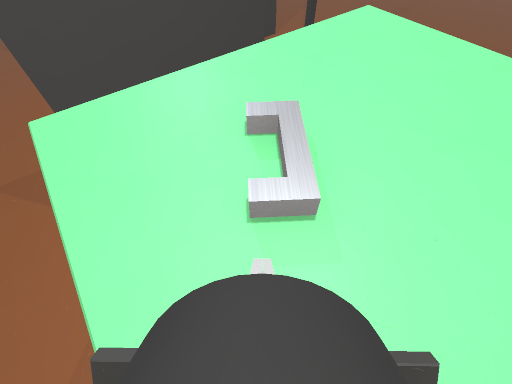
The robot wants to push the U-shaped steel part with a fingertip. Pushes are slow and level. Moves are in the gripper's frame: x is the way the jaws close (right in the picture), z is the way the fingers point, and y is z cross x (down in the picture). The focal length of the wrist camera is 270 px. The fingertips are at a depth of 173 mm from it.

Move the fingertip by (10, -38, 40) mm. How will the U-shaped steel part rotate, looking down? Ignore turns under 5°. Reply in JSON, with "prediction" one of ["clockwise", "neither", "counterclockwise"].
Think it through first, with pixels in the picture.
The push goes from (262, 265) to (275, 195).
In the picture, it goes mostly up.
The center of mass is at (284, 151).
The push's line passes through the center of mass.
Pushing up, through the center of mass, slides it with almost no turn.
Answer: {"prediction": "neither"}
